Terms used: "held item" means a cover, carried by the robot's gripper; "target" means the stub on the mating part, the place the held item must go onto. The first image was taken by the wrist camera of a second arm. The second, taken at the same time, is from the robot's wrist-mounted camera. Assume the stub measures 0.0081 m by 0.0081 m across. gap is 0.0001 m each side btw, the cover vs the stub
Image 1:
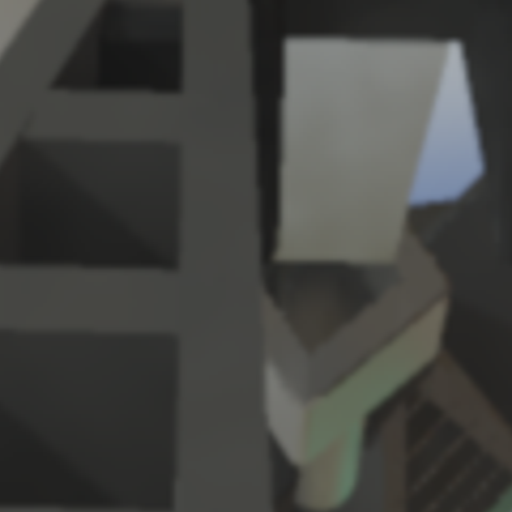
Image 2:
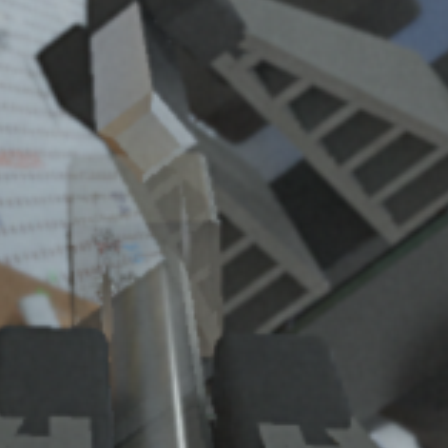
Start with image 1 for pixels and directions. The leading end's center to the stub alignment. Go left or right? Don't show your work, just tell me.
Left

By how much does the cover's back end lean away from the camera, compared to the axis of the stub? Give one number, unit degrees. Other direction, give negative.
-0.9
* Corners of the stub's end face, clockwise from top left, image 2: (113, 138), (151, 110), (181, 145), (143, 173)
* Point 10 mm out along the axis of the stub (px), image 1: (313, 246)
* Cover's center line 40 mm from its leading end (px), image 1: (307, 422)

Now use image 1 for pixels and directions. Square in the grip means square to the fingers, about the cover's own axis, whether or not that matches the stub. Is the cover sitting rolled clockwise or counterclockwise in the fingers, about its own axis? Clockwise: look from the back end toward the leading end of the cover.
Counterclockwise
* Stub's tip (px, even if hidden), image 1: (322, 195)
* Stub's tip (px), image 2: (147, 141)

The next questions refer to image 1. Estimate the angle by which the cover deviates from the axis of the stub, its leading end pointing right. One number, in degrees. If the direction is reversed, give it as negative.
-2.0

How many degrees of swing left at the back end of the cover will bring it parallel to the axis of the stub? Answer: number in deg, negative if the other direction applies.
2.0
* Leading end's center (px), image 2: (138, 215)
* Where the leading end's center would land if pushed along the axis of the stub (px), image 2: (129, 134)
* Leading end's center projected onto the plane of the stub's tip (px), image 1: (338, 161)

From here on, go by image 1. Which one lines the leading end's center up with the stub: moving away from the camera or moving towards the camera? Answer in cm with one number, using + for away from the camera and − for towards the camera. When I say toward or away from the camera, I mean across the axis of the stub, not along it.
-0.22

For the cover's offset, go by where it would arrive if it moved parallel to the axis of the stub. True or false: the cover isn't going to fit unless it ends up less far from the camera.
True
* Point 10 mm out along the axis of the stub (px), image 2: (153, 179)
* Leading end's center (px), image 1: (319, 262)
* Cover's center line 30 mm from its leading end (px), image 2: (155, 403)

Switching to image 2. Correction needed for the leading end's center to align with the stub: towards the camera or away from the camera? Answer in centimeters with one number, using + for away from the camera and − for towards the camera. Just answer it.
0.12

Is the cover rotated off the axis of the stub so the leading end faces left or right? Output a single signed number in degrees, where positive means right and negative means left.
0.8
